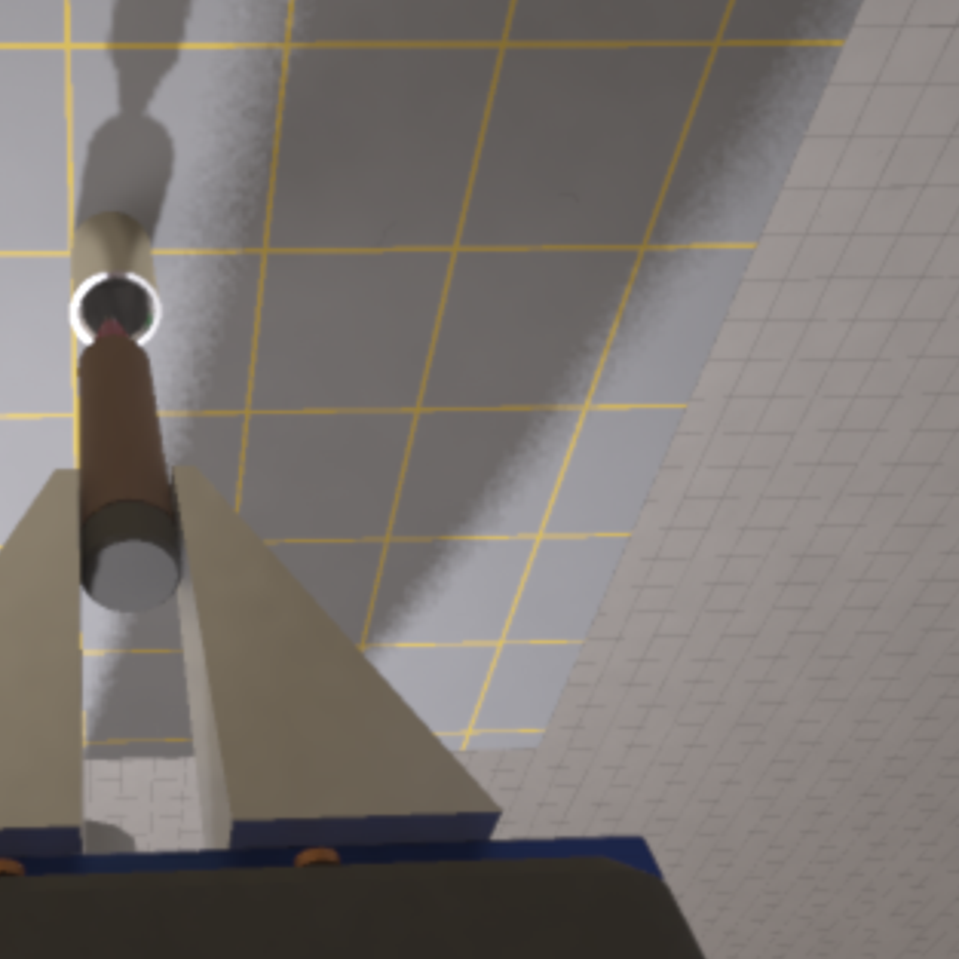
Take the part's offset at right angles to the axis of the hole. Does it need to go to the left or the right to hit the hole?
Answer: right
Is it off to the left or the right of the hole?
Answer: left
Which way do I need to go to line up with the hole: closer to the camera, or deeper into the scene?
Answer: Deeper into the scene.
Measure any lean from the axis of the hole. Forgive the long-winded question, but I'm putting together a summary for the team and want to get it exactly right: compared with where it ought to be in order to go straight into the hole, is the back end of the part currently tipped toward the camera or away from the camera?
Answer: Toward
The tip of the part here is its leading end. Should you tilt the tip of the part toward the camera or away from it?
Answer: toward
